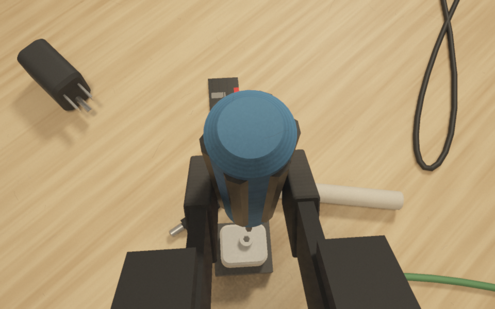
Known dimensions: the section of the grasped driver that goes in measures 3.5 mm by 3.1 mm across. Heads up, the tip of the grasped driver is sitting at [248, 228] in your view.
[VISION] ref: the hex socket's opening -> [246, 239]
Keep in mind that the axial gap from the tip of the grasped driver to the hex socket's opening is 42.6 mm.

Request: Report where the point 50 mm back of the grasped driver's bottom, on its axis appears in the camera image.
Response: [249, 213]

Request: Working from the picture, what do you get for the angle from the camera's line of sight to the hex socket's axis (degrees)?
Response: 9°

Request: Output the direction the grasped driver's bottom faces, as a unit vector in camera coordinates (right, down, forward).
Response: [0.00, 0.29, 0.96]

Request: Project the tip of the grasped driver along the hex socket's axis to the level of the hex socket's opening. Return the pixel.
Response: [245, 240]

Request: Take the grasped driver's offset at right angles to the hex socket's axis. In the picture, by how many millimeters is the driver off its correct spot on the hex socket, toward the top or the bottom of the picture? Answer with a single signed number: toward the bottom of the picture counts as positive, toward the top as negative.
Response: +1.2 mm

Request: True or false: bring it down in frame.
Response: False

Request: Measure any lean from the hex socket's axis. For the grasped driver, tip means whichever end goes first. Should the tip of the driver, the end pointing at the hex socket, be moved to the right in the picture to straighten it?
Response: No

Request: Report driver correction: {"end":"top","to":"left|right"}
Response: {"end":"top","to":"right"}

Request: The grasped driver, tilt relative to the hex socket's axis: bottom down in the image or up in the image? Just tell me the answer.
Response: Up

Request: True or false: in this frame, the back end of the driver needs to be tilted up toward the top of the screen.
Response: True

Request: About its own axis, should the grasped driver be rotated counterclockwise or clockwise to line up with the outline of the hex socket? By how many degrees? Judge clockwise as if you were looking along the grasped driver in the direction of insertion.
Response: Can't tell exactly from this view: probably between 19° clockwise and 23° counterclockwise. A closer look or another angle would help.

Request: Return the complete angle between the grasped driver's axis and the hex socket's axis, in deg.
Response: 4°

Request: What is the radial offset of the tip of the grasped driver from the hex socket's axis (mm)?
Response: 1.3 mm
